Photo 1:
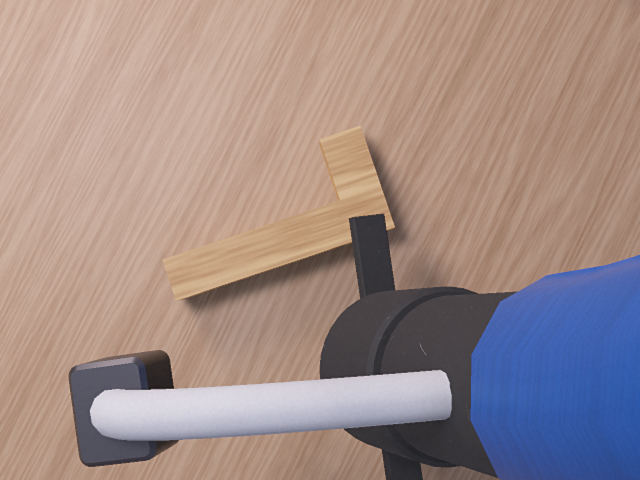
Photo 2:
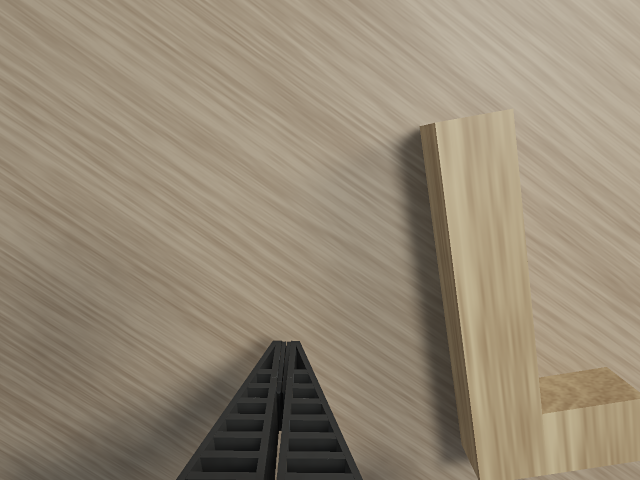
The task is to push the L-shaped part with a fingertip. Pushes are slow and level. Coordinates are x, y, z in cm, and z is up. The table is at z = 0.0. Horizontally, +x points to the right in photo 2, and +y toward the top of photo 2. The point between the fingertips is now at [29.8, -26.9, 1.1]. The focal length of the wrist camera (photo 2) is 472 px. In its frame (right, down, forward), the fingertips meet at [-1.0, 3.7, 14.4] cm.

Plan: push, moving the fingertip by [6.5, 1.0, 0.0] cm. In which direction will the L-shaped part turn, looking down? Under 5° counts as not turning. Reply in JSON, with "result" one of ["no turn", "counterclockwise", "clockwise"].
{"result": "no turn"}

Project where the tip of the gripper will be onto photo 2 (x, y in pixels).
[503, 328]

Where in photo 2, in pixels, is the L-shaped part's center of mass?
[505, 327]
